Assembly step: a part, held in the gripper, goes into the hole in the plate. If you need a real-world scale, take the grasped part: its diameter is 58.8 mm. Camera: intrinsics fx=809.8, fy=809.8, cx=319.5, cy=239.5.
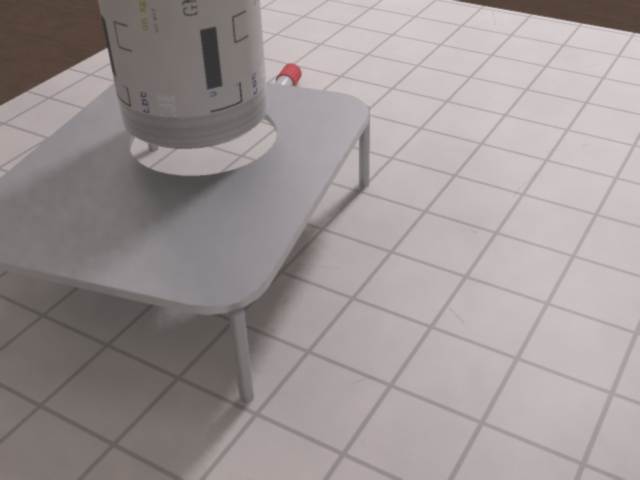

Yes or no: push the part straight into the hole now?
No. Move the part 2 mm right. Then slide it straight in.
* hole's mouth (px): (203, 135)
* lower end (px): (196, 114)
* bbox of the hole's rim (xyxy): [129, 101, 276, 175]
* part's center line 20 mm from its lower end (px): (189, 68)
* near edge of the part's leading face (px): (200, 148)
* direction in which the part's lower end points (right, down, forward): [0.03, 0.79, 0.61]
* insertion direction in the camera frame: [0.03, 0.79, 0.61]
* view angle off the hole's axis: 61°
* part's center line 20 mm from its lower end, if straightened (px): (189, 68)
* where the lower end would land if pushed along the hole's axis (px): (199, 137)
